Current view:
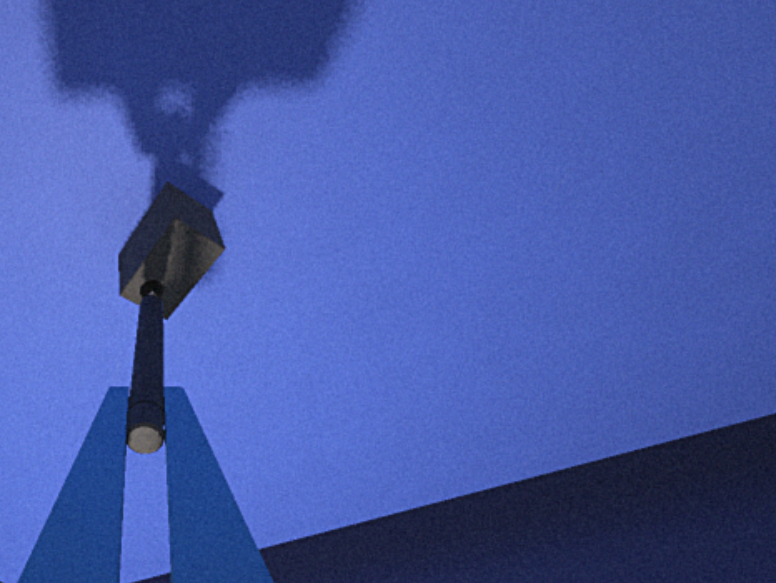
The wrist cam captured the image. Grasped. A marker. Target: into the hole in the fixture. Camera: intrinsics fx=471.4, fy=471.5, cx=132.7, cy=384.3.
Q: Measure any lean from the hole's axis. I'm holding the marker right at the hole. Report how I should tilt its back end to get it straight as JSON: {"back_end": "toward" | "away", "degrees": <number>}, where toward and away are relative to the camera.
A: {"back_end": "away", "degrees": 13}
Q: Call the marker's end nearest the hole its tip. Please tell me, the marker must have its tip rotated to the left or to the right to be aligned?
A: To the left.
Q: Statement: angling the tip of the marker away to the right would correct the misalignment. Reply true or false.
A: false
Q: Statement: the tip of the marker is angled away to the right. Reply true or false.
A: true
